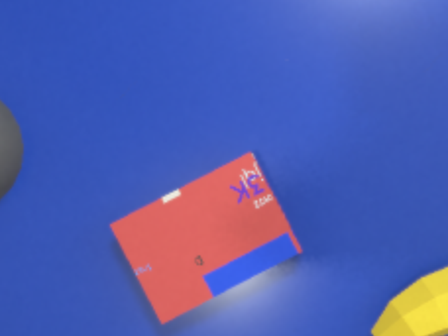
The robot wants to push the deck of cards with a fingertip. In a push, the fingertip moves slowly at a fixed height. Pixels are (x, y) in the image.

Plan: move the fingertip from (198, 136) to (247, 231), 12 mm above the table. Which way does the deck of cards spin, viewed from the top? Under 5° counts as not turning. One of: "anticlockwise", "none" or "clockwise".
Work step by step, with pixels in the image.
In the image, it goes mostly down.
The center of mass is at (208, 236).
The push's line passes right of the center of mass.
Pushing down, right of the center of mass, turns it clockwise.
Answer: clockwise
